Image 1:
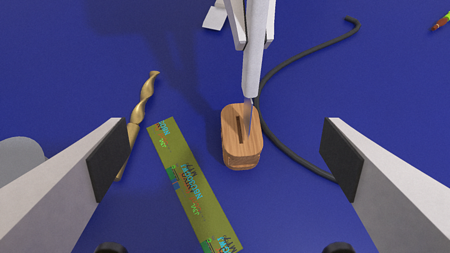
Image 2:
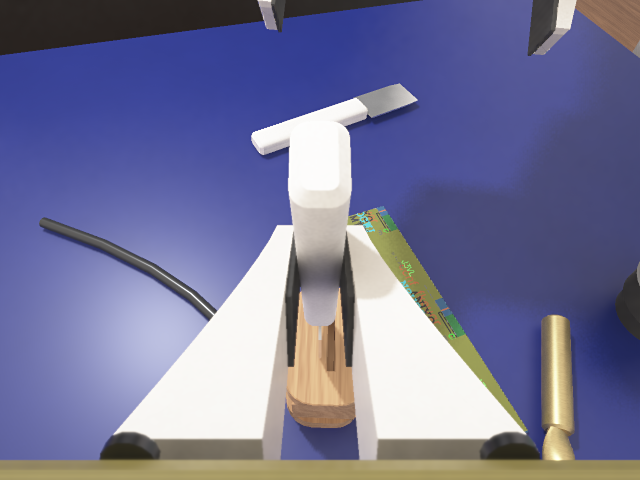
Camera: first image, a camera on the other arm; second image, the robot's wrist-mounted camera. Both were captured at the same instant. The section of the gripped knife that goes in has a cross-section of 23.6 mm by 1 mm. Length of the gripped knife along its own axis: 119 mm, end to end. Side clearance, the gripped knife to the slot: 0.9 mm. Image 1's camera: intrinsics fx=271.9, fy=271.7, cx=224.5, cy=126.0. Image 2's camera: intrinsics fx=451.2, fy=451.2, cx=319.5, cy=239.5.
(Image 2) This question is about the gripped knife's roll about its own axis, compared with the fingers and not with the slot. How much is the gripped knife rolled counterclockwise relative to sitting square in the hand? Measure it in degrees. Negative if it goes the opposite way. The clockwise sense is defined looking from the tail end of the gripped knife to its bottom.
0.0
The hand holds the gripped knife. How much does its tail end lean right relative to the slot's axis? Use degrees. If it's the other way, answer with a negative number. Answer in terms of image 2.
-0.4
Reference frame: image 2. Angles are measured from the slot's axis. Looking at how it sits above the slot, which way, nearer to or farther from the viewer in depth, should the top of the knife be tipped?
Away from the viewer
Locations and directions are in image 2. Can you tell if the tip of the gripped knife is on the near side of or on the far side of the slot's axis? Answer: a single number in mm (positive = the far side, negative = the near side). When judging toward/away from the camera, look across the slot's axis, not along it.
2.1
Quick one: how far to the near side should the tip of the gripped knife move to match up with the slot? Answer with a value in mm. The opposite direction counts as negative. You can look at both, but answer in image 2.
2.1
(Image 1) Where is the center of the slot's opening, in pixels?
(239, 129)
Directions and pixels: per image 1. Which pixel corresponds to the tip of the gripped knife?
(245, 129)
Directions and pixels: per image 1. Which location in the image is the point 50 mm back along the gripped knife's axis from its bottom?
(250, 79)
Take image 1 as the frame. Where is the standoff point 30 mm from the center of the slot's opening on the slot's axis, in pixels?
(241, 108)
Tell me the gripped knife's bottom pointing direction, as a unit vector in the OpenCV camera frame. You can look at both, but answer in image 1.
[-0.01, 0.68, 0.73]
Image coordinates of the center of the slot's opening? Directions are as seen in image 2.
(331, 339)
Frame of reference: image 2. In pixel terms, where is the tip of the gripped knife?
(320, 329)
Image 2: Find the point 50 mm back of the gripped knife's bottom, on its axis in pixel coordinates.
(320, 291)
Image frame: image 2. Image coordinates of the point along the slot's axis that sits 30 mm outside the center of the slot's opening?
(335, 301)
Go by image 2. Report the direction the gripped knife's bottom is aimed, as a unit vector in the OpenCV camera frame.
[0.00, 0.41, 0.91]
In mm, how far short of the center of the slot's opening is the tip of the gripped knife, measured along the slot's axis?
2.8 mm
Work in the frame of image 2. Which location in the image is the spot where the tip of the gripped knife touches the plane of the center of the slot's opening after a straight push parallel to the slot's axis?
(319, 333)
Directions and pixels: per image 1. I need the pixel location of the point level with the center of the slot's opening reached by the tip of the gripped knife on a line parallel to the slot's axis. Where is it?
(245, 131)
